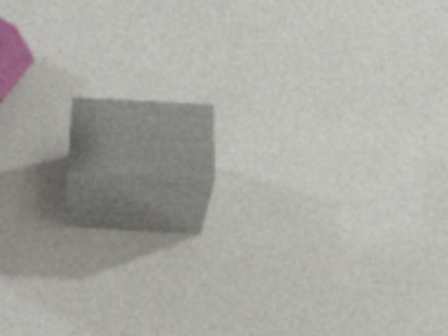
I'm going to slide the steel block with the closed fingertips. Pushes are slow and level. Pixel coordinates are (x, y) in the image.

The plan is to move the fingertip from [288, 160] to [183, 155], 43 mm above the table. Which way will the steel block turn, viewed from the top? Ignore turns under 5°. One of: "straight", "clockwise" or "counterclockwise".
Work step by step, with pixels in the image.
In the image, it goes mostly left.
The center of mass is at [137, 167]. Projected to the push's height, it's at [139, 152].
The push's line passes through the center of mass.
Pushing left, through the center of mass, slides it with almost no turn.
Answer: straight
